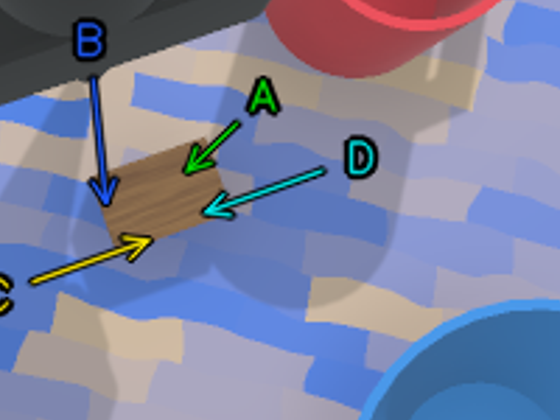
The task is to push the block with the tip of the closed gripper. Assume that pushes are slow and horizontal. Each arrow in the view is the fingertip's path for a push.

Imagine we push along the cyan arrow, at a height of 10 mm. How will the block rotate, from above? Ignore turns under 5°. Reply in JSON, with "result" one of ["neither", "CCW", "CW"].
{"result": "CW"}
